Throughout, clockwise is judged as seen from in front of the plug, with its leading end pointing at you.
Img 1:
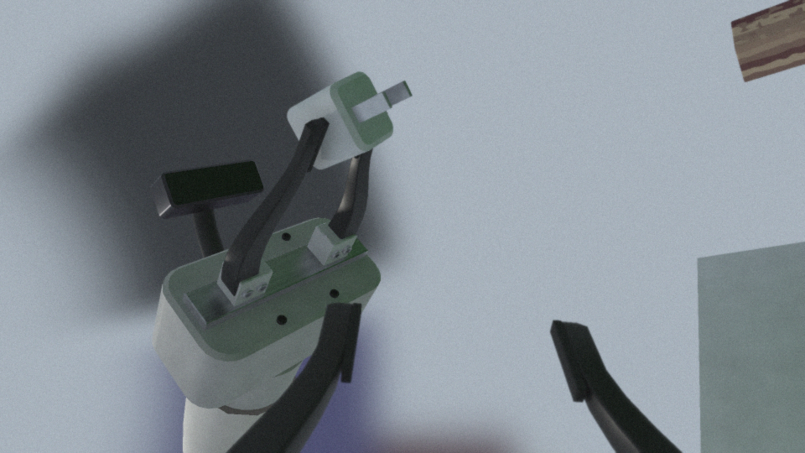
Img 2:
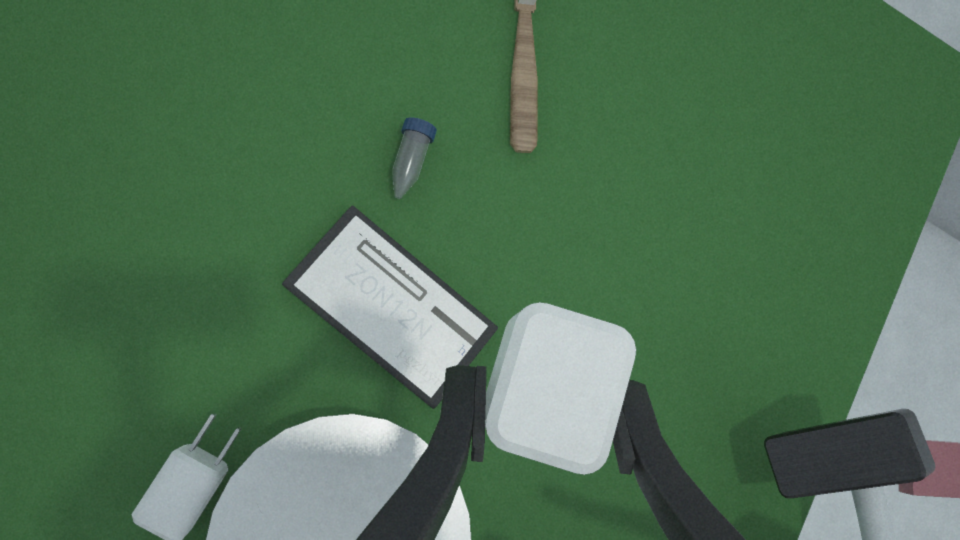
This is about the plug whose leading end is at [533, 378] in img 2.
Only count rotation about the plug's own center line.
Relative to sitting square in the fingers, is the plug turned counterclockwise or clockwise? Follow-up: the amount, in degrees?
Counterclockwise, 12.3°

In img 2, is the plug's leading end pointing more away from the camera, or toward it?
Away

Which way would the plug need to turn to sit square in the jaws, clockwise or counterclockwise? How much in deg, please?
Clockwise, 12.3°
